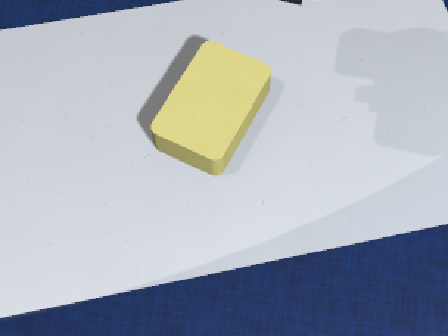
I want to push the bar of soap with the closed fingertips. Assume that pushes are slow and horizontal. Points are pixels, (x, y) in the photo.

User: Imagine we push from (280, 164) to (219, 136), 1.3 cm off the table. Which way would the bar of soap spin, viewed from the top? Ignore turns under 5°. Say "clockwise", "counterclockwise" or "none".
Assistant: clockwise
